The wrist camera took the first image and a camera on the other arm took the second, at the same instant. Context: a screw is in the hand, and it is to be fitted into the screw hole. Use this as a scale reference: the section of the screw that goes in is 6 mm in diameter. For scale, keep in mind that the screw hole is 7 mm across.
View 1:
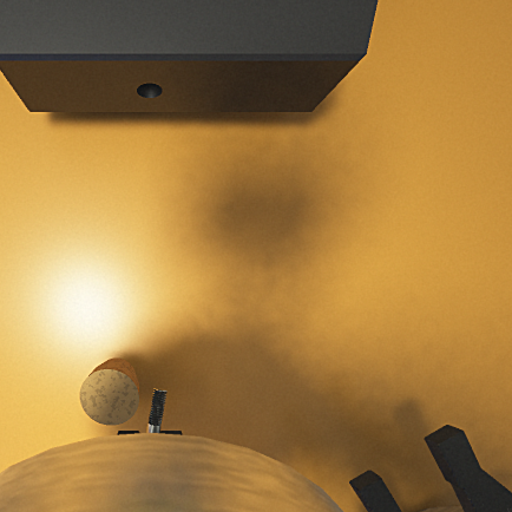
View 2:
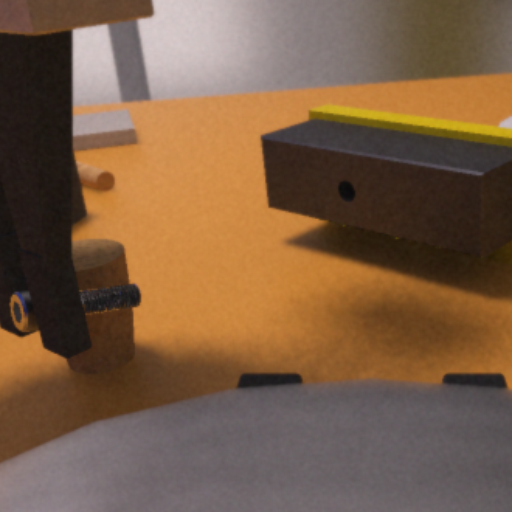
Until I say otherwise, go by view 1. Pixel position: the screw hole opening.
[149, 90]
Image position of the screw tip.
[160, 389]
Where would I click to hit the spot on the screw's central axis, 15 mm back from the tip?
[154, 424]
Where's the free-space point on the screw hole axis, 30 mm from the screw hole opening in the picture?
[149, 221]
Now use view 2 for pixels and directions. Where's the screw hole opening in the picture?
[346, 191]
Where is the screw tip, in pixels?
[136, 295]
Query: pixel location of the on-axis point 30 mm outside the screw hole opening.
[280, 218]
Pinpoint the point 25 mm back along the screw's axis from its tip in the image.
[35, 309]
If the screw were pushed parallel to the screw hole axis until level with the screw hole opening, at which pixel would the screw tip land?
[357, 199]
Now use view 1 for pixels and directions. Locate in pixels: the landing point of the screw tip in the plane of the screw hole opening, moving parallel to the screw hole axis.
[165, 94]
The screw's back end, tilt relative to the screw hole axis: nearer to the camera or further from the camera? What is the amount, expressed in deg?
Nearer, 11.1°
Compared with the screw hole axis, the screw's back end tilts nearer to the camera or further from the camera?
Nearer
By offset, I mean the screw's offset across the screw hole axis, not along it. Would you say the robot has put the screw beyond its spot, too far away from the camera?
Yes
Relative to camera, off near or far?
Far
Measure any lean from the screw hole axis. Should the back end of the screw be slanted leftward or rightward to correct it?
It should be slanted rightward.
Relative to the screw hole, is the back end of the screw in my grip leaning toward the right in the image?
No
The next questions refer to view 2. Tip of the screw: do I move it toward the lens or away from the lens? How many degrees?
Away from the lens, 3.7°
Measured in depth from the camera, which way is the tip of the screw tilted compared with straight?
Toward the camera
